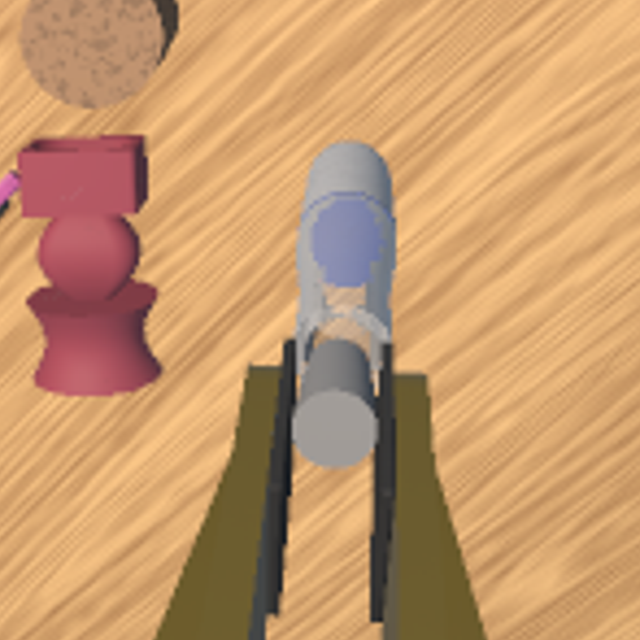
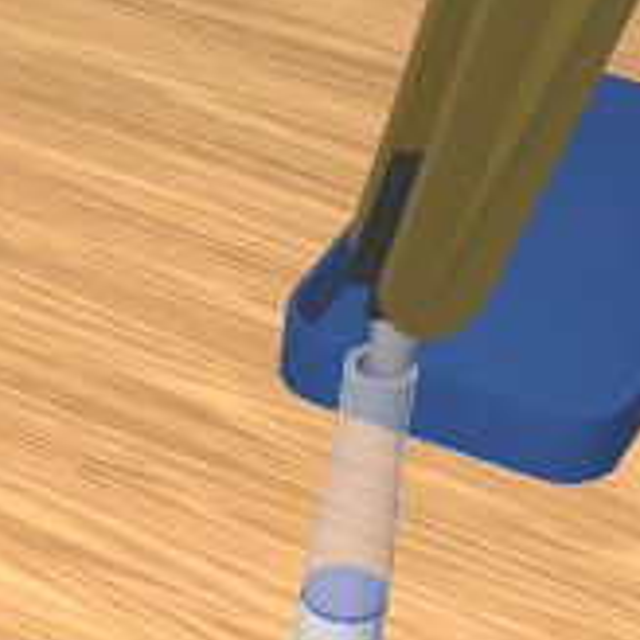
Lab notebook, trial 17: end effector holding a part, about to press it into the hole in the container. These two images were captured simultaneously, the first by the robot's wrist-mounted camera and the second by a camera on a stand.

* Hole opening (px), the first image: (342, 353)
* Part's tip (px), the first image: (338, 367)
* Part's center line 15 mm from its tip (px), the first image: (336, 407)
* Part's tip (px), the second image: (391, 360)
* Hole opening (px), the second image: (381, 365)
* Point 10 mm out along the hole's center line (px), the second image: (388, 327)
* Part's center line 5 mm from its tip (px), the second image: (395, 342)
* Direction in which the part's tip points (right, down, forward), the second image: [-0.06, 0.72, 0.69]
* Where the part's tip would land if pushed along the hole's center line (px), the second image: (390, 365)
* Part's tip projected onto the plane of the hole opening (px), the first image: (339, 364)
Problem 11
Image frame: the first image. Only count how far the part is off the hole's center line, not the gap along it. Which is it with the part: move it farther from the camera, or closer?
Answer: Move it closer to the camera, 2 mm.
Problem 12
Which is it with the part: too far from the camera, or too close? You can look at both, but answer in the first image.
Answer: Too far from the camera, 2 mm.
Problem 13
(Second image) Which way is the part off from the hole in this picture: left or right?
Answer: right
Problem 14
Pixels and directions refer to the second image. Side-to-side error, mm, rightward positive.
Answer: 2 mm
